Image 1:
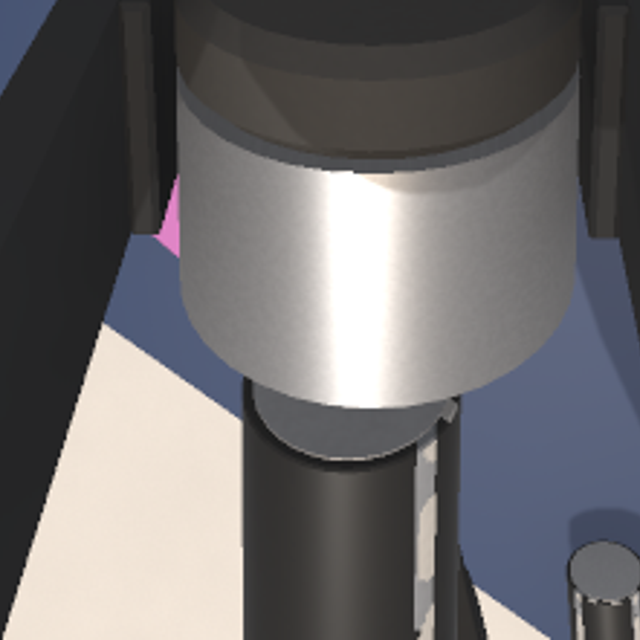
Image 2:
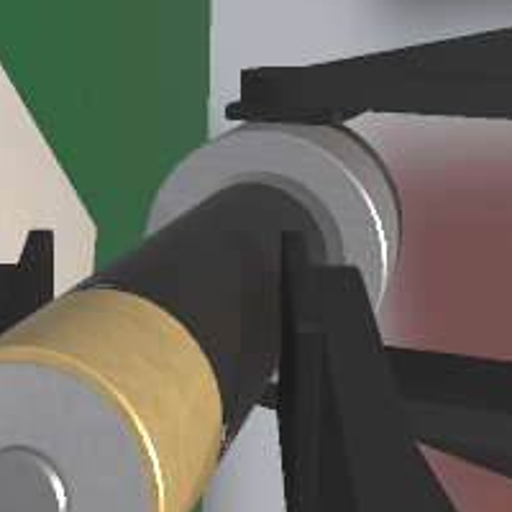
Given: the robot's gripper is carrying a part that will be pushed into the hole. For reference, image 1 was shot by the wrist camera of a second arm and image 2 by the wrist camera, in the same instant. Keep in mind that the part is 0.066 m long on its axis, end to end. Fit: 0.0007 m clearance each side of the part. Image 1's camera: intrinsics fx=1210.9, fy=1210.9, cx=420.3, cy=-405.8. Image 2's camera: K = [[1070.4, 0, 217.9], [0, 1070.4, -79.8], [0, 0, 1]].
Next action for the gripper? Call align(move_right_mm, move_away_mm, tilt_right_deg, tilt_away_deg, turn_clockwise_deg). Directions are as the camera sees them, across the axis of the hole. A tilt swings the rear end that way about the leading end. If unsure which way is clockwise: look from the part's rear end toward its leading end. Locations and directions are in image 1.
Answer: align(2.2, 1.1, 0, -1, 0)
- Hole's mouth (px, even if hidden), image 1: (378, 259)
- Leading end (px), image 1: (352, 376)
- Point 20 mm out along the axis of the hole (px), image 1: (378, 476)
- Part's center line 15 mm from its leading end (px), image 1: (351, 536)
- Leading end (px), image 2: (254, 257)
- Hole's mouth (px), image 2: (261, 256)
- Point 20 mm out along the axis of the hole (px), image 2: (224, 298)
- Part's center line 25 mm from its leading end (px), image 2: (198, 316)
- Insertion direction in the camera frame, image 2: [0.25, 0.07, 0.97]
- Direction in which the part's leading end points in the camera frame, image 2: [0.26, 0.07, 0.96]
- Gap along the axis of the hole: 9.7 mm
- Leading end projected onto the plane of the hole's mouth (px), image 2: (270, 240)
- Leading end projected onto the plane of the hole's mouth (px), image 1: (352, 268)
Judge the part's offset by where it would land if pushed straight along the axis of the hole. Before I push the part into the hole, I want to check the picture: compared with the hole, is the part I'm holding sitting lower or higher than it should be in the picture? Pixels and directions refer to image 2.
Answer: higher
